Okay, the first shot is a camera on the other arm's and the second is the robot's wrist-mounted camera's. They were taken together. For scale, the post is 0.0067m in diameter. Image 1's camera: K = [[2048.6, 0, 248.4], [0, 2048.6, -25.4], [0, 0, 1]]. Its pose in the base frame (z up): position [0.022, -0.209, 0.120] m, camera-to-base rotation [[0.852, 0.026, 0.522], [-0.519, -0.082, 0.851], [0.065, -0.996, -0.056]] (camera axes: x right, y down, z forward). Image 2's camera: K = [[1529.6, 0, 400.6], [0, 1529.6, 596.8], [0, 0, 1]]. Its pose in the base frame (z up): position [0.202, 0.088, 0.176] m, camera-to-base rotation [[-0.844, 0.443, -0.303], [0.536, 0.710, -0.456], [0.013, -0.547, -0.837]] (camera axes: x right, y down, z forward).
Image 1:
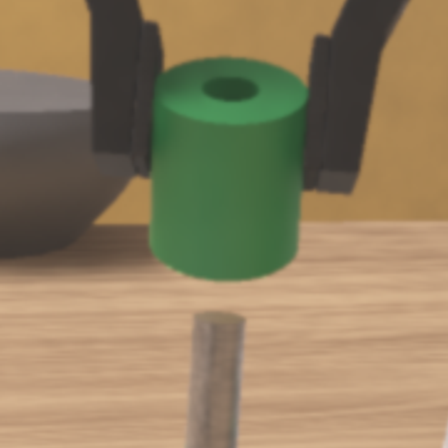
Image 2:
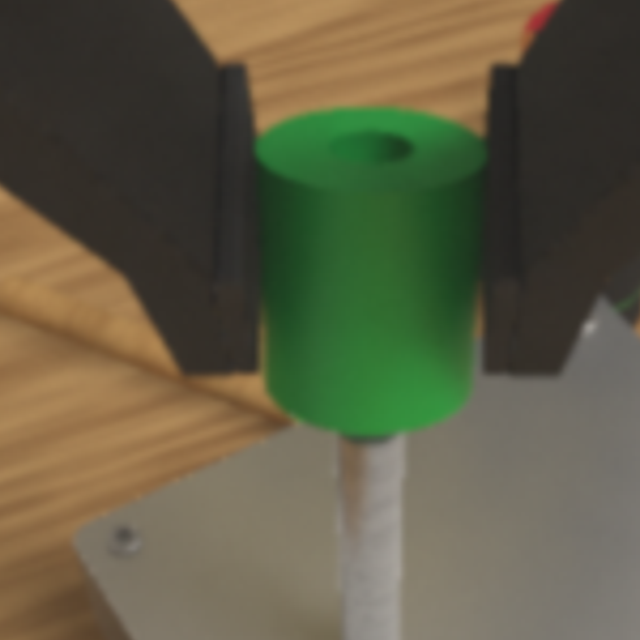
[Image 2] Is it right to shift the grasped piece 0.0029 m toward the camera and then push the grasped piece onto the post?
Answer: Not yet. That move goes the wrong way. Swing the grasped piece's upper end 19° toward the camera, pivoting on its leading end. Move the grasped piece 0.0029 m away from the camera. Then guide it straight on.
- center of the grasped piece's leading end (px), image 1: (224, 244)
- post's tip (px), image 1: (219, 317)
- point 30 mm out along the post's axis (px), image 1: (235, 79)
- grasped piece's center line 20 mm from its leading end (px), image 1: (230, 102)
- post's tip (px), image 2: (368, 419)
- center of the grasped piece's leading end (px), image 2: (368, 382)
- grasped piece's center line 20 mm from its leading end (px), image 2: (371, 168)
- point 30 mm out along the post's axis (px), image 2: (366, 175)
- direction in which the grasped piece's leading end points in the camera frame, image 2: [-0.03, 0.79, 0.61]
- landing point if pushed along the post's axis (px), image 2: (369, 443)
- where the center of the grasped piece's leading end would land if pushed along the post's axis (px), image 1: (219, 312)
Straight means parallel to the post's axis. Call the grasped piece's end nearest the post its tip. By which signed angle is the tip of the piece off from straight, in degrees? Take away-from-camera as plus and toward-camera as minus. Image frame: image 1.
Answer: +19°
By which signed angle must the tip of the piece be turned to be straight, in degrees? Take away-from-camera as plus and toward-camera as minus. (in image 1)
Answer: -19°
